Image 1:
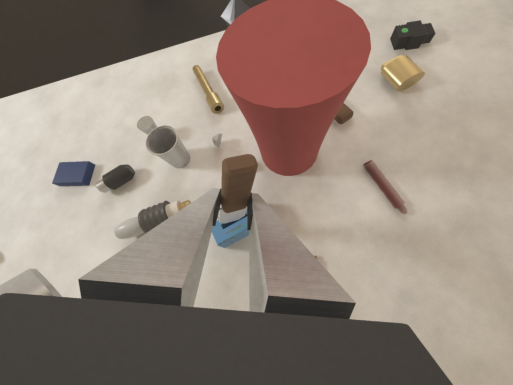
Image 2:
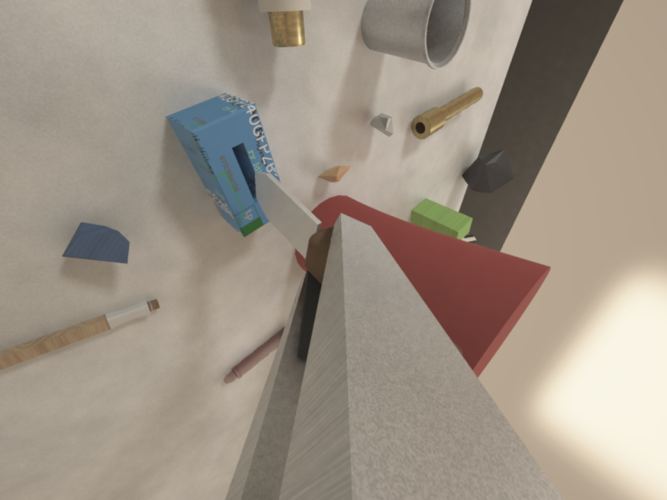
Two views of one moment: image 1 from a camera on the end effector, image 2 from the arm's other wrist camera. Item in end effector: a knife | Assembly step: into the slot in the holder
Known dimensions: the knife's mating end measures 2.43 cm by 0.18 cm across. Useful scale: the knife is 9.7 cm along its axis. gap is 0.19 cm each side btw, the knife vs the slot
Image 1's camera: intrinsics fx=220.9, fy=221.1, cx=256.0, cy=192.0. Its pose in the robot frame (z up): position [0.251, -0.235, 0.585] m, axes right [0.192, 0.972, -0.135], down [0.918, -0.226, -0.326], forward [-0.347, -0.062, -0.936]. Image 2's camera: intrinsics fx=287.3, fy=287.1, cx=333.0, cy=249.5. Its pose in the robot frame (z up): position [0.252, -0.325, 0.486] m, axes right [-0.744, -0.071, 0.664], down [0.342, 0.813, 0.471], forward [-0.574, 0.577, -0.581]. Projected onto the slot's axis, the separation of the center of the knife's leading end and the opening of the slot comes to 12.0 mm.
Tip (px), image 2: (256, 185)
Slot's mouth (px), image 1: (234, 220)
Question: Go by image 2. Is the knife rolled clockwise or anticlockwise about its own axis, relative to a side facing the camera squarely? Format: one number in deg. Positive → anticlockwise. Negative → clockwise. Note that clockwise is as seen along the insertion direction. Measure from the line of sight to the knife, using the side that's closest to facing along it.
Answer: -30
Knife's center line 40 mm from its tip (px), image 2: (320, 250)
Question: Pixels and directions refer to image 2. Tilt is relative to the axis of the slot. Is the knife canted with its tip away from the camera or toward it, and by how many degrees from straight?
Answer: Tip toward the camera, 16°
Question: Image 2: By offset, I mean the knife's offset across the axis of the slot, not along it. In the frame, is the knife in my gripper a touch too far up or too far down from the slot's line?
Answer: down
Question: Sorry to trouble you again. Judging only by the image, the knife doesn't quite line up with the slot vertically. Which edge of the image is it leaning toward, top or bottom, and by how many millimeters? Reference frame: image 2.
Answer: Bottom, 2 mm
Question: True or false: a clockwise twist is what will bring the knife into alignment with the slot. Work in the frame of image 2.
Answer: False
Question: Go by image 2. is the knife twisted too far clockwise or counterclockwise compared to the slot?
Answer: clockwise
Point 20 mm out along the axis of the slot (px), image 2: (274, 190)
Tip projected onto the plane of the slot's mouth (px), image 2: (242, 176)
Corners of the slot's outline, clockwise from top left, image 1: (220, 224), (245, 211), (247, 215), (222, 229)
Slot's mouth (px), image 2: (249, 175)
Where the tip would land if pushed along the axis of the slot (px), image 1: (234, 223)
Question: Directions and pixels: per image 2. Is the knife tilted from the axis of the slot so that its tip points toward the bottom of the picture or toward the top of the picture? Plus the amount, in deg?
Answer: Up, 10°
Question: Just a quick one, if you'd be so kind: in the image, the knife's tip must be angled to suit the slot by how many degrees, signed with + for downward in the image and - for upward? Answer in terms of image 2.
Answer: +10°
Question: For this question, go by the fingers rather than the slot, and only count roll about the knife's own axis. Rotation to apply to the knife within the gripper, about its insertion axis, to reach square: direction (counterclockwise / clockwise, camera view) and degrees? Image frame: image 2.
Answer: clockwise, 24°
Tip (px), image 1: (231, 221)
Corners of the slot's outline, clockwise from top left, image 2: (231, 147), (243, 142), (264, 197), (255, 203)
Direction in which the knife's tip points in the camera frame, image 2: [-0.67, -0.66, 0.33]
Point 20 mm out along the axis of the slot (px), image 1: (229, 215)
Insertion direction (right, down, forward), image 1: [0.14, 0.33, 0.94]
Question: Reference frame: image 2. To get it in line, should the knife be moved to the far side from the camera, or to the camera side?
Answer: To the far side from the camera, 3 mm.
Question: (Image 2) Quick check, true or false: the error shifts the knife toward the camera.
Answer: True
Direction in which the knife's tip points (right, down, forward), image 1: [-0.15, 0.46, 0.88]
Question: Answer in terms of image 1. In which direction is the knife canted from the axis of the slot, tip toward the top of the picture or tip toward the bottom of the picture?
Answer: Down
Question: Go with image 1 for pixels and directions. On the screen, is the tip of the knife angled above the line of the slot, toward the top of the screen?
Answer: No
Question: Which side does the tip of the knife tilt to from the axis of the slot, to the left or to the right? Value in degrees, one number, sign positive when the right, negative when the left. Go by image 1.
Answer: -16
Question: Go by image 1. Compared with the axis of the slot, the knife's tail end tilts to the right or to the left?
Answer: Right
